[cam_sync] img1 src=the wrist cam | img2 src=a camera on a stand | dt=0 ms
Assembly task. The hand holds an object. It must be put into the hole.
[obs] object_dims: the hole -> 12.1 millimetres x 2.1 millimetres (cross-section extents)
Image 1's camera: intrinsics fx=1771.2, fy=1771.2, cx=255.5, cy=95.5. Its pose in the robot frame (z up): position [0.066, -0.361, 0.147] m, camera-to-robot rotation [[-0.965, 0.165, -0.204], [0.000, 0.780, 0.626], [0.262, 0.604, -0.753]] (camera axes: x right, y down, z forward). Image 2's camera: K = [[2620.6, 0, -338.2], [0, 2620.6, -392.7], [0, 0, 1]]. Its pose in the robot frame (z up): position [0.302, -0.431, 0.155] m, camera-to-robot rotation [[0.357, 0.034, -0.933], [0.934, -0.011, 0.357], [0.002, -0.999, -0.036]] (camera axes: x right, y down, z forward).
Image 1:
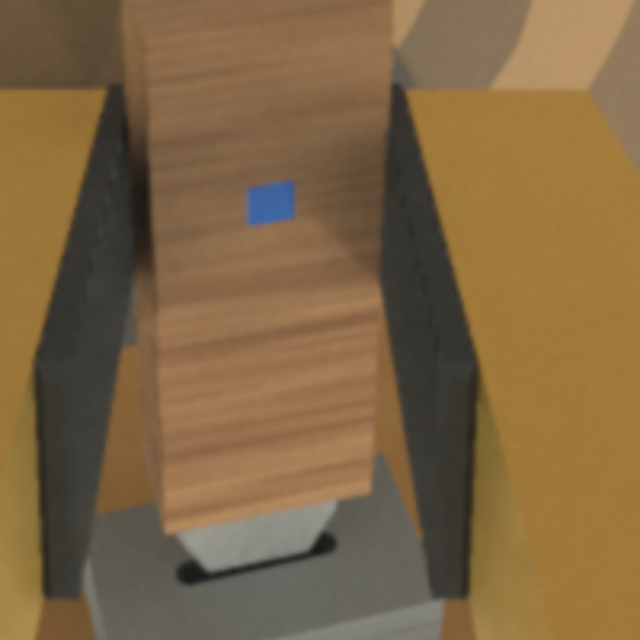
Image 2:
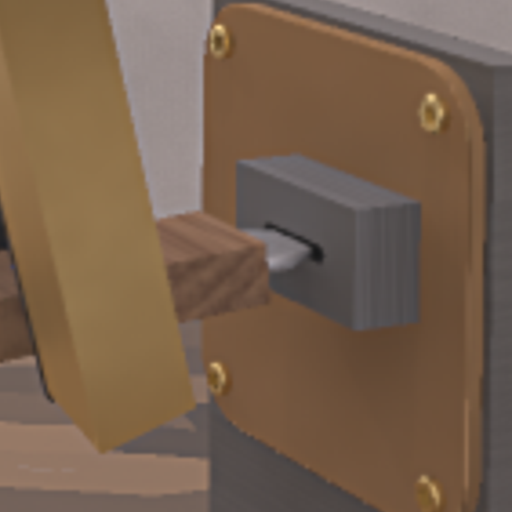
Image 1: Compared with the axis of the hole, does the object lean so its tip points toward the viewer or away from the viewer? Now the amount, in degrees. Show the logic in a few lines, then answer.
If it were straight, the object would be seen about 37° from end-on
It's seen about 42° from end-on
Its rear end leans 42 - 37 = 5° away from the viewer, so its tip points toward the viewer
So: toward, 5°
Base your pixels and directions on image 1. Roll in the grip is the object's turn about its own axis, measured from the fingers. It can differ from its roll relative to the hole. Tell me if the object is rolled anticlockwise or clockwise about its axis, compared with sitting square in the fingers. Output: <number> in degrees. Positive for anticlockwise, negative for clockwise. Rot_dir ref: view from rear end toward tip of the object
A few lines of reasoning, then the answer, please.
Across its tip, its midline runs from (203, 566) to (309, 544)
Square in the fingers, that would run from (201, 555) to (311, 555)
So it's rolled about 15° anticlockwise
So: +15
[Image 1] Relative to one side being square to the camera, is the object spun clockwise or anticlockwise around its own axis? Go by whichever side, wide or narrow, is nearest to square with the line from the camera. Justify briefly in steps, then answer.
Across its tip, its midline runs from (203, 566) to (309, 544)
Square to the camera, that would run from (201, 555) to (311, 554)
So it's rolled about 15° anticlockwise
So: anticlockwise
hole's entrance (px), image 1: (257, 557)
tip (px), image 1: (256, 555)
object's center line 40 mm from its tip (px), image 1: (255, 93)
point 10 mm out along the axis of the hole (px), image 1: (257, 468)
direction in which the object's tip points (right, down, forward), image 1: [0.00, 0.84, 0.55]
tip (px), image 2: (291, 243)
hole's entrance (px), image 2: (293, 242)
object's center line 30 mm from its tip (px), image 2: (63, 292)
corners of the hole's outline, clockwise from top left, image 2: (264, 221), (323, 247), (323, 265), (264, 238)
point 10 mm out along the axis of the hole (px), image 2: (220, 251)
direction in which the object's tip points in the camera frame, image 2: [0.94, -0.10, 0.33]
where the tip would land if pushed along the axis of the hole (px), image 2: (293, 243)
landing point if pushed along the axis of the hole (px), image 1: (256, 557)
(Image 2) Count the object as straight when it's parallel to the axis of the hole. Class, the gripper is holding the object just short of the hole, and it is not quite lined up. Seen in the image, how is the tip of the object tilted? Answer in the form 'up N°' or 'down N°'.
up 5°
